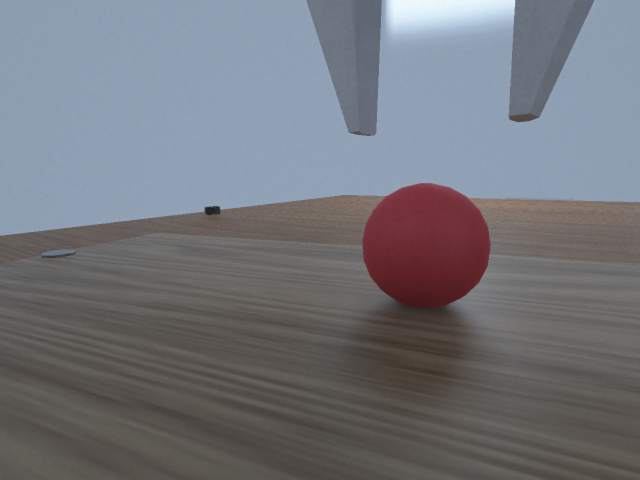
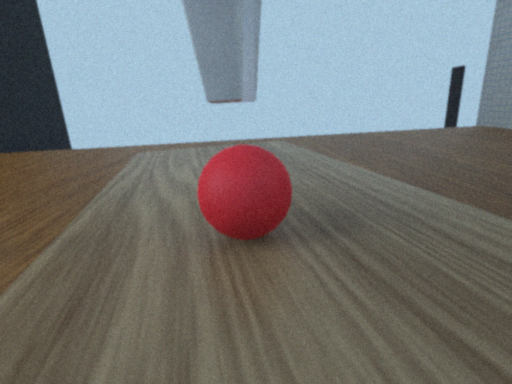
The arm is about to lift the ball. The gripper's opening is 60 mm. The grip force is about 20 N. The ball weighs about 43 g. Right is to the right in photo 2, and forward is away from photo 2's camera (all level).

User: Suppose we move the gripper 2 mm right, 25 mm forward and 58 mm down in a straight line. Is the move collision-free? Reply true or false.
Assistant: false
